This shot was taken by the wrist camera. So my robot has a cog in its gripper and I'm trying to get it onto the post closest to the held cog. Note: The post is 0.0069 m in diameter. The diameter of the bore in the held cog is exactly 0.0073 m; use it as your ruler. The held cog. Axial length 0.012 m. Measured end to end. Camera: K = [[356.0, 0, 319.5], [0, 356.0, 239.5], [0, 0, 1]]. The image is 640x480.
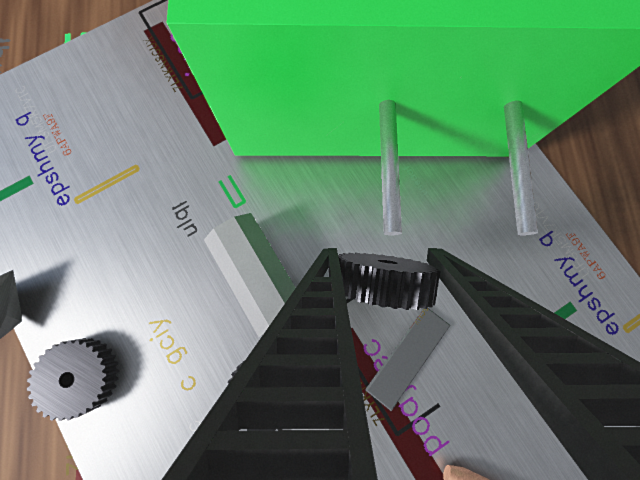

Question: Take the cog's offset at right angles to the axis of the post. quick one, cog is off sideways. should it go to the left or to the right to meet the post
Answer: to the right
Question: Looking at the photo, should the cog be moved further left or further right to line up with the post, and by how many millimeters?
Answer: Further right, 2.3 mm
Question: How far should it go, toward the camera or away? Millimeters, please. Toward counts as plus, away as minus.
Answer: -9.6 mm
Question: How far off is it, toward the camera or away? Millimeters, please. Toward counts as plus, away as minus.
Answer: +9.6 mm
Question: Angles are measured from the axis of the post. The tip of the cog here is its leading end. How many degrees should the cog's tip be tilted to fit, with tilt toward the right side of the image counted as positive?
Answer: -10°
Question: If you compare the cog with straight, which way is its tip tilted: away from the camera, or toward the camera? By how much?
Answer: Toward the camera, 15 degrees
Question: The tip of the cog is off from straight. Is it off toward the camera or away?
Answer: toward
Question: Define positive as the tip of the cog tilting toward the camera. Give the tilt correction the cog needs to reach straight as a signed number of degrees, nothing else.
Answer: -15
